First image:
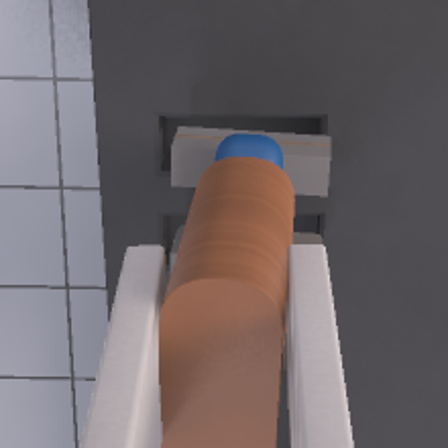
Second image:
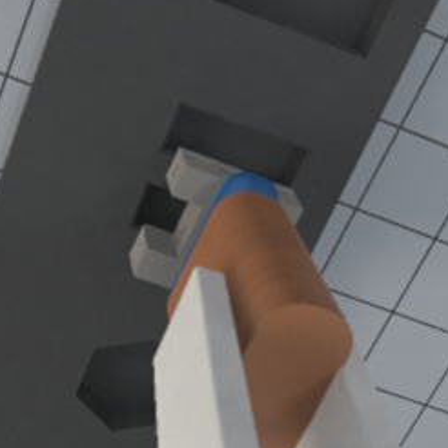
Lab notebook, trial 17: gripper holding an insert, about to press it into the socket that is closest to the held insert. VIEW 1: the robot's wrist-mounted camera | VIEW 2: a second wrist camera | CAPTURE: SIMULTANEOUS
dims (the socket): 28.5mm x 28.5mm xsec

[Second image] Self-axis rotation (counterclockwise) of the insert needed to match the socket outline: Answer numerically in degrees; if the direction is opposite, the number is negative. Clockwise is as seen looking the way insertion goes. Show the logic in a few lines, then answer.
Across its tip, its midline runs from (156, 200) to (260, 238)
Matched to the socket, that would run from (155, 202) to (261, 236)
So it's rolled about 2° clockwise
Final answer: +2
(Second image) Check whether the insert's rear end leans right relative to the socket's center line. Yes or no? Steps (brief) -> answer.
Tip at (209, 219)
50 mm back along its center line: (258, 351)
If it were straight, that would be at (238, 345)
The difference has a component of 17.6 px right
At about 6.39 px/mm, that's 17.6 / 6.39 = 2.8 mm
Its rear end leans asin(2.8 / 50) = 3° that way, so its tip points left
Final answer: yes
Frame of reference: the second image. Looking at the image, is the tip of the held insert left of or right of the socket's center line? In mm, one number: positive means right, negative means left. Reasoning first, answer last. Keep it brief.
Tip at (209, 219), socket at (219, 189)
Gap along the axis ≈ 10.3 mm
Pushed straight in, it lands at (205, 200)
Its miss has a component of 17.0 px left
Scale that way ≈ 4.7 px/mm
Offset = 17.0 / 4.7 = 3.6 mm
Final answer: -3.6
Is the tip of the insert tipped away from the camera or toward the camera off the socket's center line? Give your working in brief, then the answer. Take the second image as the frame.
If it were straight, the insert would be seen about 24° from end-on
It's seen about 26° from end-on
Its rear end leans 26 - 24 = 2° away from the camera, so its tip points toward the camera
Final answer: toward
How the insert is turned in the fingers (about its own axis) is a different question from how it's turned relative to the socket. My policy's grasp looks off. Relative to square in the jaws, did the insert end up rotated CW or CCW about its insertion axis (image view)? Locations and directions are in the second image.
CW
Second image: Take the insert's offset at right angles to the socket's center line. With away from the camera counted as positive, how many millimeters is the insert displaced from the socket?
1.7 mm
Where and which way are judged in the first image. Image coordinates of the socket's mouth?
(241, 195)
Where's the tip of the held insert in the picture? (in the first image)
(252, 199)
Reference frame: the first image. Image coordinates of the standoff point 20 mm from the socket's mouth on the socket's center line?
(240, 241)
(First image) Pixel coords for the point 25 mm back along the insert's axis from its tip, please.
(241, 262)
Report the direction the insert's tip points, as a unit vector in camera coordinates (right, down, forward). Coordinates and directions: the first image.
[0.06, -0.48, 0.88]
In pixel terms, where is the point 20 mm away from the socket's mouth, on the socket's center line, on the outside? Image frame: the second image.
(230, 227)
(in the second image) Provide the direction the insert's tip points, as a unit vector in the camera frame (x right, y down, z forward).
[-0.11, -0.44, 0.89]
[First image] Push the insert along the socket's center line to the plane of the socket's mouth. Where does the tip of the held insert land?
(252, 176)
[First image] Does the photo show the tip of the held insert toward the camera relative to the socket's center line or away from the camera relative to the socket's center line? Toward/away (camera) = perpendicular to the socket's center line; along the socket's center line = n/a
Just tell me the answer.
toward
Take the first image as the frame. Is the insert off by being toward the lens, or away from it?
Toward the lens, 3.5 mm.
